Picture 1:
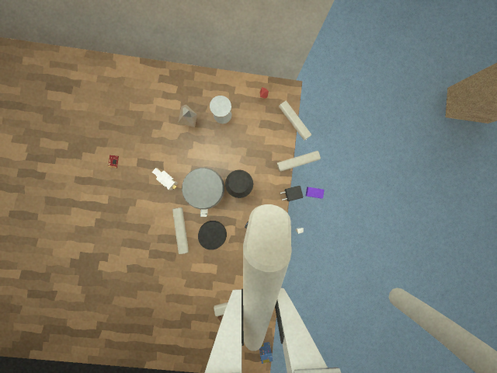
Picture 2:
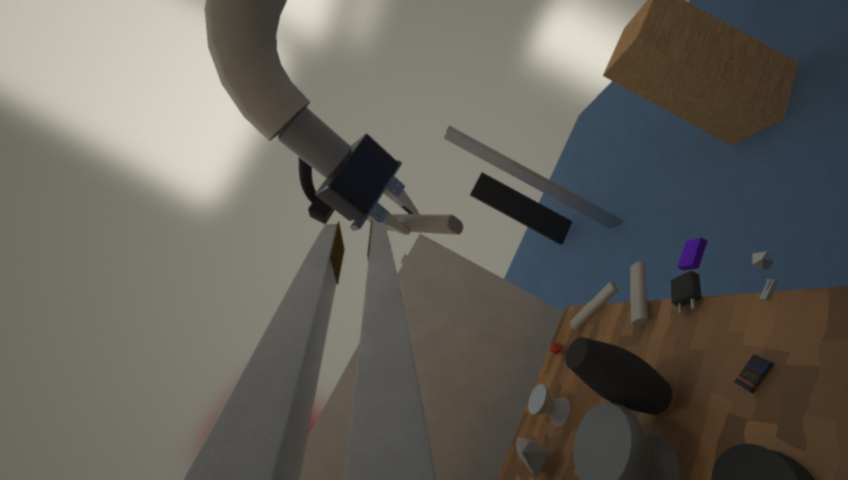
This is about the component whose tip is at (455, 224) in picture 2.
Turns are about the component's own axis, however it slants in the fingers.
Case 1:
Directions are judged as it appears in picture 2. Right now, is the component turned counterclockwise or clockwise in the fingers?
Counterclockwise
